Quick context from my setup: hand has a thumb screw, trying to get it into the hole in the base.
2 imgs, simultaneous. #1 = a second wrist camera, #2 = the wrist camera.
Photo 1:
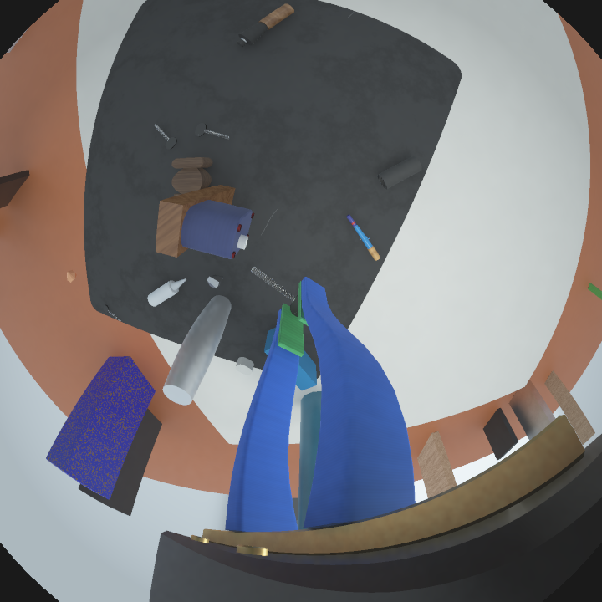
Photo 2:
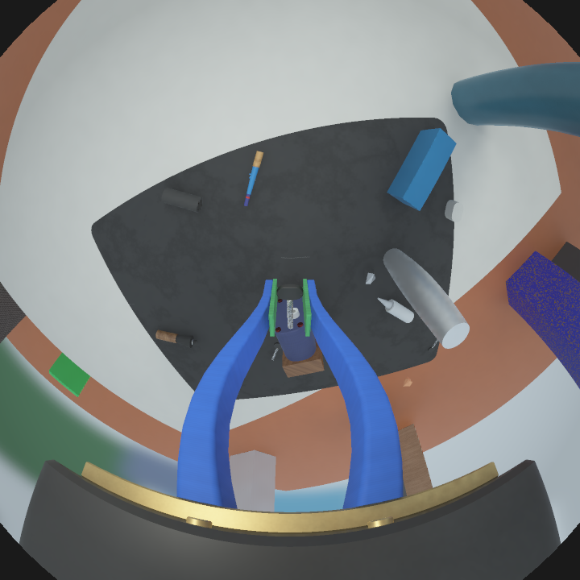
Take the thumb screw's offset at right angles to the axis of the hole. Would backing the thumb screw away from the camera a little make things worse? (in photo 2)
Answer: No

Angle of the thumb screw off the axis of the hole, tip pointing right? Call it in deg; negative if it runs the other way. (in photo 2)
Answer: -12

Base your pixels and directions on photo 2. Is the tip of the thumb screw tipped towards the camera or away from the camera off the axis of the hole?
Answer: away
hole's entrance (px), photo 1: [246, 242]
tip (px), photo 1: [252, 268]
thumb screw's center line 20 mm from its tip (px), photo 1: [280, 289]
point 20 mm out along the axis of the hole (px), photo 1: [273, 250]
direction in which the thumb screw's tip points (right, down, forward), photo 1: [-0.80, -0.59, -0.05]
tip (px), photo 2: [290, 326]
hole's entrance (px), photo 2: [292, 311]
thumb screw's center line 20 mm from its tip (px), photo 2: [290, 308]
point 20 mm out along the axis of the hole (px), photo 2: [285, 291]
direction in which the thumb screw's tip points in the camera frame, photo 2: [0.01, 0.70, 0.72]
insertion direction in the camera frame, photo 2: [0.29, 0.82, 0.50]
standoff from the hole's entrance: 0.0120 m
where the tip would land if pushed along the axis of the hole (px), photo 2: [295, 338]
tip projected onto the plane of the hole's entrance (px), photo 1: [232, 263]

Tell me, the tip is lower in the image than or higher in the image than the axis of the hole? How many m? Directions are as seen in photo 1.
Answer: 0.0145 m lower

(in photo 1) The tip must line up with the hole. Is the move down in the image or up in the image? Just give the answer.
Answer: up
